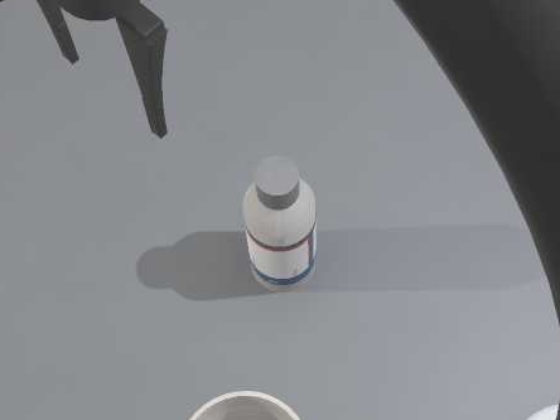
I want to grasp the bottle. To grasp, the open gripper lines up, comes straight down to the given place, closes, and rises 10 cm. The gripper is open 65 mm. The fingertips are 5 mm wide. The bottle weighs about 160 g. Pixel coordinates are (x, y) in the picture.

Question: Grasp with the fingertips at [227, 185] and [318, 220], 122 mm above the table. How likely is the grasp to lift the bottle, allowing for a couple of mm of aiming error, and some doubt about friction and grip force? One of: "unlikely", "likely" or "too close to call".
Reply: too close to call
